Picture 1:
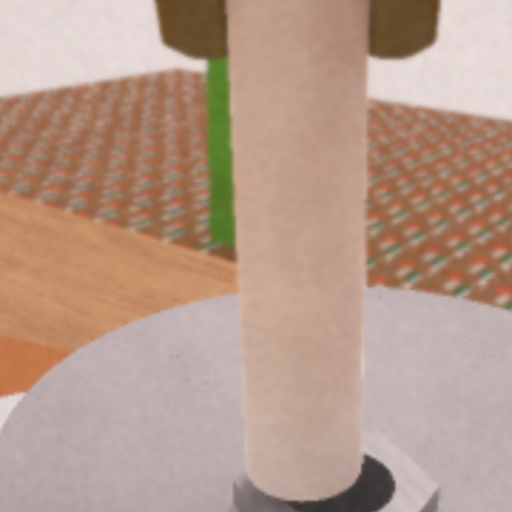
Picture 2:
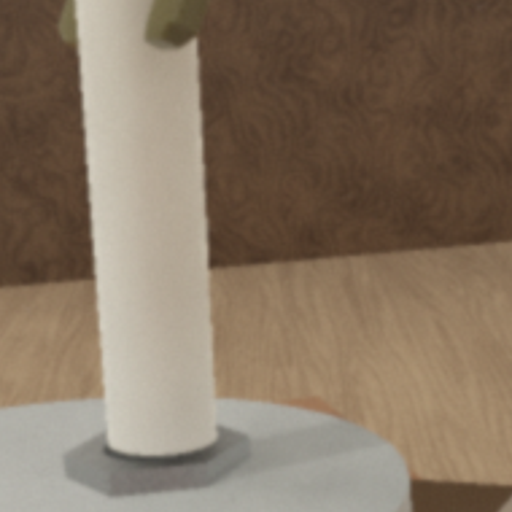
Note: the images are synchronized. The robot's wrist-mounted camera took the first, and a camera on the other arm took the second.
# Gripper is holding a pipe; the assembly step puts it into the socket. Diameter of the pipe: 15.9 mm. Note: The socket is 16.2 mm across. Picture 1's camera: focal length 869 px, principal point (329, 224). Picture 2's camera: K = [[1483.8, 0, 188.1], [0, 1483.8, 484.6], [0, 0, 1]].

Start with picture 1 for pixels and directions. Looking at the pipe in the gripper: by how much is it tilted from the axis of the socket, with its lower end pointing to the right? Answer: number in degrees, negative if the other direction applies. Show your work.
Lower end at (304, 463)
50 mm back along its center line: (299, 105)
If it were straight, that would be at (310, 102)
The difference has a component of 10.6 px to the left
At about 8.53 px/mm, that's 10.6 / 8.53 = 1.2 mm
Its rear end leans asin(1.2 / 50) = 1° that way, so its lower end points to the right
Final answer: 1
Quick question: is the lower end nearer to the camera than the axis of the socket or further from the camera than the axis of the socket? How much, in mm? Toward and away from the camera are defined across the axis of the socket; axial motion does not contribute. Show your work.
Picture 1: lower end at (304, 463), socket at (336, 482)
Picture 2: lower end at (162, 439), socket at (156, 444)
Let g be the gap along the axis, d the offset away from picture 1's camera, and s the offset to the right in picture 1
s ≈ -4.5 mm
In picture 1 it looks 2.4 mm out along the axis: 0.81 g + 0.58 d + 0.01 s = 2.4
In picture 2 it looks 1.0 mm across the axis (right is positive): -0.87 d - 0.5 s = 1.0
Solving: g = 2.0 mm, d = 1.4 mm
Final answer: 1.4 mm further
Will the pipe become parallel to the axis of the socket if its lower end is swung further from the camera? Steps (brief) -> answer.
Lower end at (304, 463)
50 mm back along its center line: (299, 105)
If it were straight, that would be at (310, 102)
The difference has a component of 2.9 px nearer to the camera
At about 1.71 px/mm, that's 2.9 / 1.71 = 1.7 mm
Its rear end leans asin(1.7 / 50) = 2° that way, so its lower end points further from the camera
Final answer: no
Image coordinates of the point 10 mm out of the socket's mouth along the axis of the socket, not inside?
(338, 418)
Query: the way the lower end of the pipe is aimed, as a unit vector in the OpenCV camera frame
[0.00, 0.93, 0.36]
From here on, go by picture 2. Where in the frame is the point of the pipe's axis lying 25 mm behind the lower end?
(152, 270)
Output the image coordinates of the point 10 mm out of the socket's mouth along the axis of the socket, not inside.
(149, 380)
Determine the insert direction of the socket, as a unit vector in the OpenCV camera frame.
[0.10, 0.95, 0.30]
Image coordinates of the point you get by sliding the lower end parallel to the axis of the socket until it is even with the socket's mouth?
(164, 452)
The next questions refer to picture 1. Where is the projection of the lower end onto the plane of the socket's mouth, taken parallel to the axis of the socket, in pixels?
(303, 475)
